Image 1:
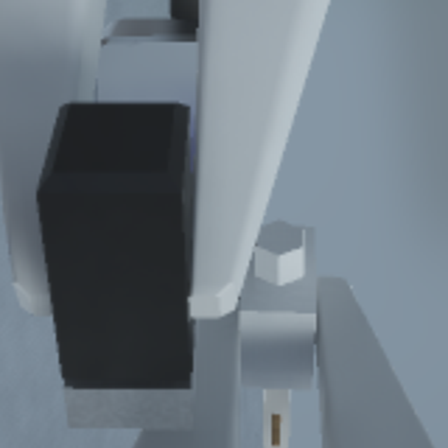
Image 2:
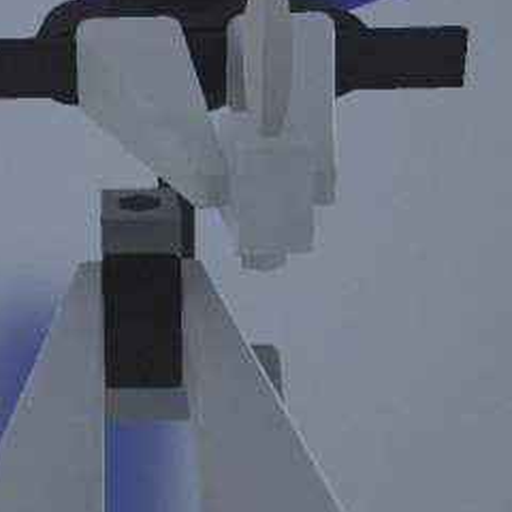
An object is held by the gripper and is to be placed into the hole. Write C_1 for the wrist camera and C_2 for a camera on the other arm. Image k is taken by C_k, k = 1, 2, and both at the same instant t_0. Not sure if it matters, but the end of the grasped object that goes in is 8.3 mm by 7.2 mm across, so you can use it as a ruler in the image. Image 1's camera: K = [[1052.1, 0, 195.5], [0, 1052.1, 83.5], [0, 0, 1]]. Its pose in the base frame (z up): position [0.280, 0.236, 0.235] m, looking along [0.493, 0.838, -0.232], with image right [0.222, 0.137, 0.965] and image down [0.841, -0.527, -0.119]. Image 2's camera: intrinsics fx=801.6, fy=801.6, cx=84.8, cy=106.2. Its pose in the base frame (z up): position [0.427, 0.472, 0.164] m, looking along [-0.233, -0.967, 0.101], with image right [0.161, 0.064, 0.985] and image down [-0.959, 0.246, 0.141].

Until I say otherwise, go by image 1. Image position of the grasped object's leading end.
[279, 237]

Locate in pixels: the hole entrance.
[136, 376]

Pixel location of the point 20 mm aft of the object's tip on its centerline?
[277, 333]

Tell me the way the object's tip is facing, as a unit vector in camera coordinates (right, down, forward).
[-0.03, -0.83, -0.55]

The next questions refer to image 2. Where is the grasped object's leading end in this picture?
[260, 261]

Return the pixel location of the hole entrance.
[139, 202]

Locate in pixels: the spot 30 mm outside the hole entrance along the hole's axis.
[136, 50]

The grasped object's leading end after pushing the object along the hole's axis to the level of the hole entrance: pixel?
[260, 262]

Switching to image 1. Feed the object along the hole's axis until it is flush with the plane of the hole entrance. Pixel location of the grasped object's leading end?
[279, 236]

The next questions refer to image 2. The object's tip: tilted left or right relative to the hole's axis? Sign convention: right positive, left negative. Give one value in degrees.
-0.1

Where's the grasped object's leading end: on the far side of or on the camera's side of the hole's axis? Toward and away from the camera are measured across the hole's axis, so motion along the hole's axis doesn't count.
Camera's side

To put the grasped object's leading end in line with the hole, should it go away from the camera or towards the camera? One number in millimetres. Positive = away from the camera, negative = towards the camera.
25.2

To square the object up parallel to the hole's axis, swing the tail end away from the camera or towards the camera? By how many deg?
1.5° away
